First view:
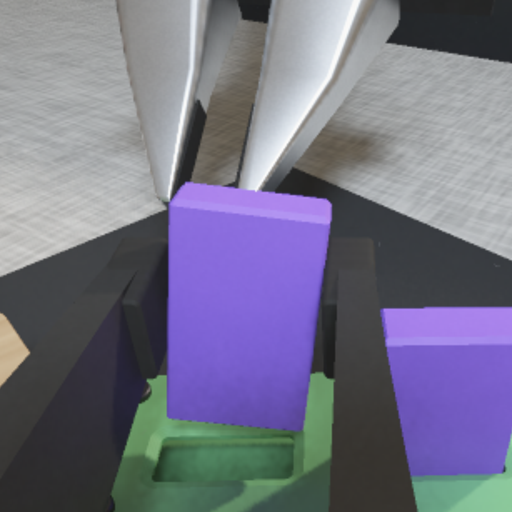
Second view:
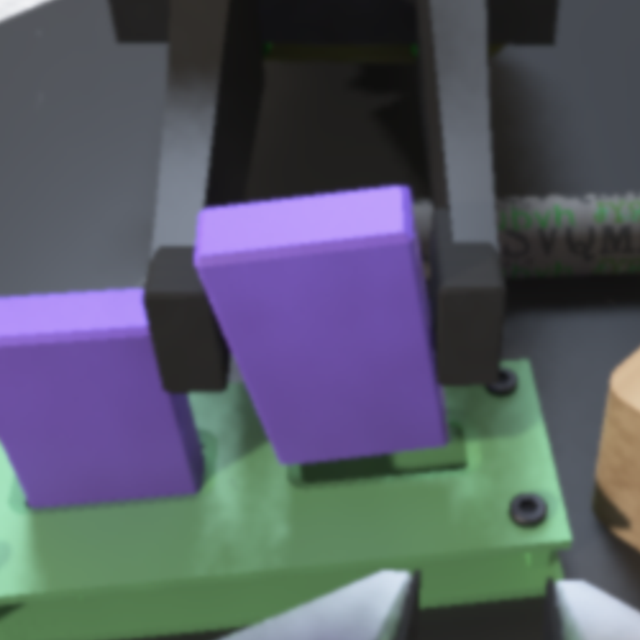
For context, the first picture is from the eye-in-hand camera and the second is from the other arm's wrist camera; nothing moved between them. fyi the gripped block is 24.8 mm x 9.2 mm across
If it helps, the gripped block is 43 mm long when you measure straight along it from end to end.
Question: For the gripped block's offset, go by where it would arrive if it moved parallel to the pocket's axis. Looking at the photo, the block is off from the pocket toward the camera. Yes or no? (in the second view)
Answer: Yes
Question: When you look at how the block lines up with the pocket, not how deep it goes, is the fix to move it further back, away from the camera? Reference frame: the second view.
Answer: Yes
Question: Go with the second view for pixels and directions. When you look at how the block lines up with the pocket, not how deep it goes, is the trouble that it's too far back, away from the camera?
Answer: No
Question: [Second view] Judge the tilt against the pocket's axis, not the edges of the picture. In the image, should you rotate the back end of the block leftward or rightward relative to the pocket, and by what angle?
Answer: Rightward, 6°
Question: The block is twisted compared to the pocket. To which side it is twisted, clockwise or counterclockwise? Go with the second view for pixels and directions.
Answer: Clockwise
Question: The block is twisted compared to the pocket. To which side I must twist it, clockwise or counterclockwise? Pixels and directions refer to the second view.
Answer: Counterclockwise
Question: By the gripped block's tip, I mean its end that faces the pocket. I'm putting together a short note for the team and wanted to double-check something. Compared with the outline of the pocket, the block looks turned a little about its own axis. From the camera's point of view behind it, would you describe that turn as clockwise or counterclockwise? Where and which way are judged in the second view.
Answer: Clockwise
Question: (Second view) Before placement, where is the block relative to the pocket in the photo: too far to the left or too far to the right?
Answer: It's too far to the left.
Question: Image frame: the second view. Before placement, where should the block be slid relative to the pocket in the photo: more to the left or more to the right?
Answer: It should be slid more to the right.
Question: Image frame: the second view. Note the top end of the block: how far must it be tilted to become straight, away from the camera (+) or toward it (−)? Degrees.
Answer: 7°
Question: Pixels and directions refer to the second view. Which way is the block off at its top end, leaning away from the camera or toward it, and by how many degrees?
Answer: Toward the camera, 7°
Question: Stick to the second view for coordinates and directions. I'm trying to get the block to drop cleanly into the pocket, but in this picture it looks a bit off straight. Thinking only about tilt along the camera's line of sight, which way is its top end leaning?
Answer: Toward the camera
